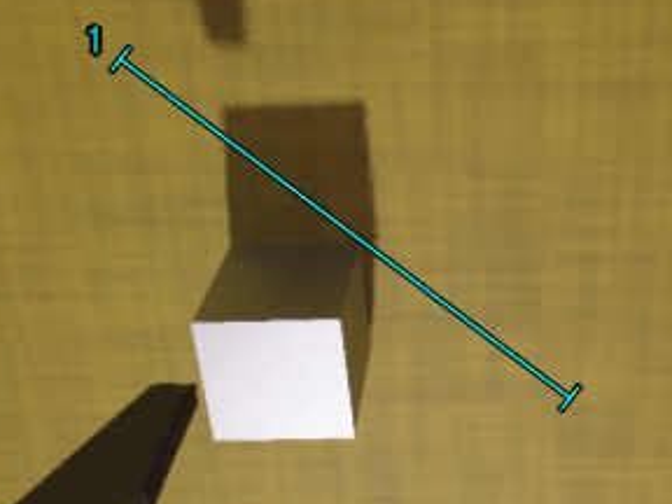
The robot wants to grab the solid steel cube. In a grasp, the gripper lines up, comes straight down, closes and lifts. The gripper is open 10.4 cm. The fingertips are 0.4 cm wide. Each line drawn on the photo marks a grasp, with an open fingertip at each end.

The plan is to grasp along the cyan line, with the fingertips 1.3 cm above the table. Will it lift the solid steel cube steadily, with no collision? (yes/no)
no
